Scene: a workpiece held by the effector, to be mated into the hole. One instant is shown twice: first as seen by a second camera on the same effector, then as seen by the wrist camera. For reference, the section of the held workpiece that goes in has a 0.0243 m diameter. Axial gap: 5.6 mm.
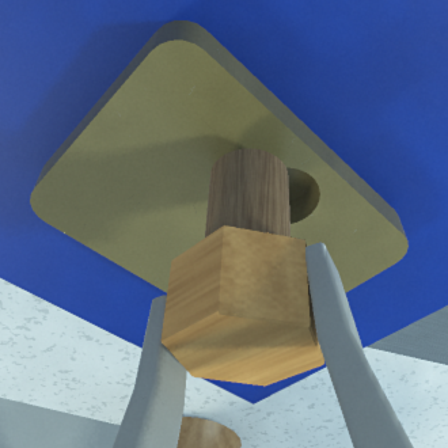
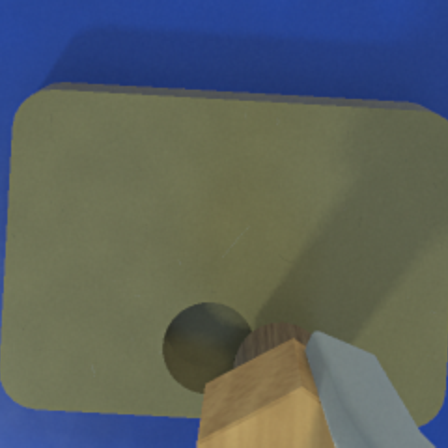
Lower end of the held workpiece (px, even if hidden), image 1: (249, 173)
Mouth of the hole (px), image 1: (283, 197)
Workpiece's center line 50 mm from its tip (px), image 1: (245, 312)
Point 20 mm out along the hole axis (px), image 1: (288, 237)
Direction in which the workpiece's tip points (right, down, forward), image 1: [0.04, -0.81, 0.59]
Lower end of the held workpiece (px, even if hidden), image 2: (281, 369)
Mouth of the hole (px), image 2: (208, 348)
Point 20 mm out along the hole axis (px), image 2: (210, 392)
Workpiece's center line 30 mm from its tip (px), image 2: (287, 425)
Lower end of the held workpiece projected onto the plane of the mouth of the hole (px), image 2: (278, 357)
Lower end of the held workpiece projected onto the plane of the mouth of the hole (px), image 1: (248, 163)
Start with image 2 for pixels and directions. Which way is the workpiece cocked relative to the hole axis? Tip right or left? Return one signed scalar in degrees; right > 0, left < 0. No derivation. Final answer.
3
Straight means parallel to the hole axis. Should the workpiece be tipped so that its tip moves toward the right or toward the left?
Its tip should move toward the left.
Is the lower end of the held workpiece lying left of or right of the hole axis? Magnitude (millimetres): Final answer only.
Right, 18.0 mm
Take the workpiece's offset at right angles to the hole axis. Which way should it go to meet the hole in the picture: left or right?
Left
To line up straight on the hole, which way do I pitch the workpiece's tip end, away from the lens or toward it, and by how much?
Toward the lens, 9°
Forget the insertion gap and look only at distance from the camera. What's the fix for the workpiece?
Move it toward the camera.
